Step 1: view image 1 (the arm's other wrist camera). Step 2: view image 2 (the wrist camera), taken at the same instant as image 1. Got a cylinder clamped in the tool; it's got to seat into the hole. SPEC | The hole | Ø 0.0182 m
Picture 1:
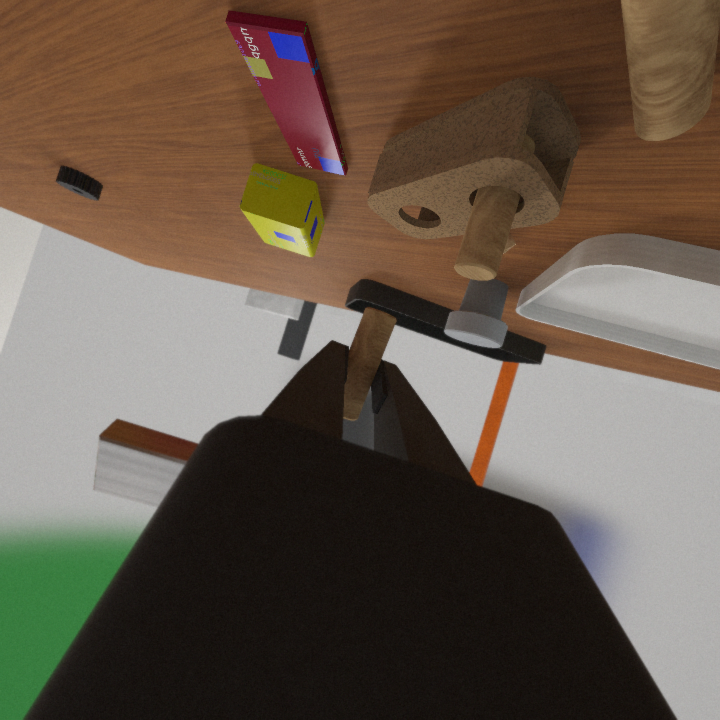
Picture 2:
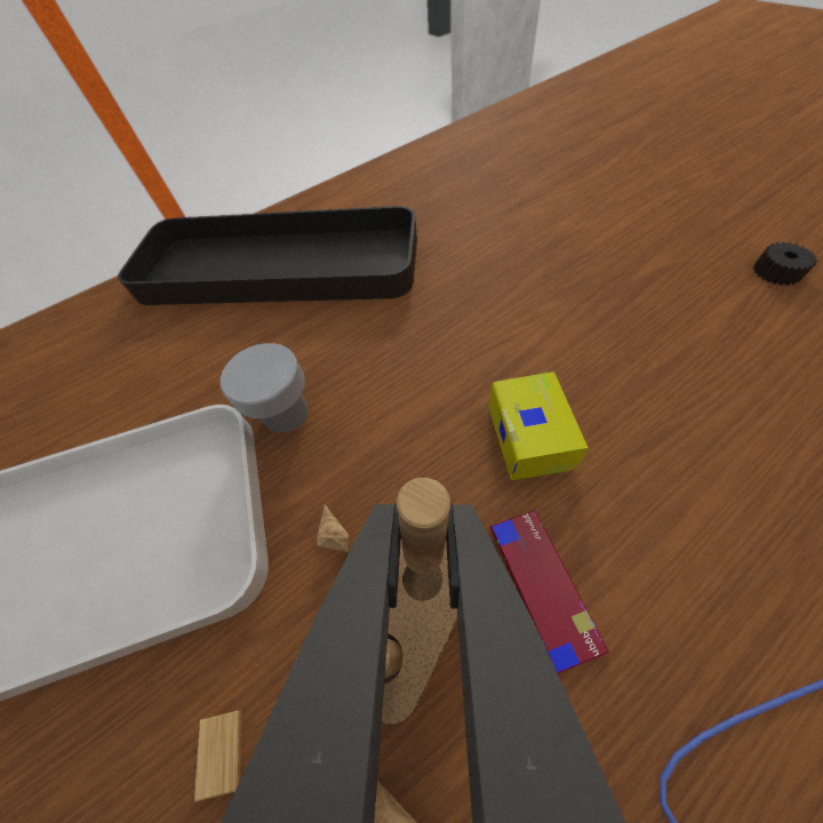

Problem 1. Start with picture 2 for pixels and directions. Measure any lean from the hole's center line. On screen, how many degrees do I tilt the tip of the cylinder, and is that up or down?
4.2°, up

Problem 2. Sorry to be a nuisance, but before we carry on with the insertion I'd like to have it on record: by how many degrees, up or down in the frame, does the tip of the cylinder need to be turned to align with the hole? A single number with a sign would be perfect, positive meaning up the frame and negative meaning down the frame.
+4.2°

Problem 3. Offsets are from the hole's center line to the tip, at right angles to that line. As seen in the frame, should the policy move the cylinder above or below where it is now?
Below

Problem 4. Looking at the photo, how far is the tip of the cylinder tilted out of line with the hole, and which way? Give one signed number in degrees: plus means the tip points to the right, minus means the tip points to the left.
-3.6°

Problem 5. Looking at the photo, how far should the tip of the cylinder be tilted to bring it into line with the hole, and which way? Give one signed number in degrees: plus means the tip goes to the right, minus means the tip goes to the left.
3.6°
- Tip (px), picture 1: (381, 312)
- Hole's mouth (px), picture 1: (419, 217)
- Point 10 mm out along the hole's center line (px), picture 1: (412, 239)
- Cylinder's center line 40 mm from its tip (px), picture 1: (346, 401)
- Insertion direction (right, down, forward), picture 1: [0.30, -0.95, 0.02]
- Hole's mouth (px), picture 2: (422, 578)
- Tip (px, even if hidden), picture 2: (423, 553)
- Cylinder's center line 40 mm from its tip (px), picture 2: (423, 509)
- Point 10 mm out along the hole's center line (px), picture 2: (420, 574)
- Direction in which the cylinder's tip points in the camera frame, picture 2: [0.02, 0.60, 0.80]
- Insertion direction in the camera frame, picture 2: [0.09, 0.54, 0.84]
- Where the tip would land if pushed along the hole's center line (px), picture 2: (429, 575)
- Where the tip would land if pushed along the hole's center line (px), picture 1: (411, 215)

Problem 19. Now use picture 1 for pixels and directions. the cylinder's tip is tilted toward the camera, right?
yes

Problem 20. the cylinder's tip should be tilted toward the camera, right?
no
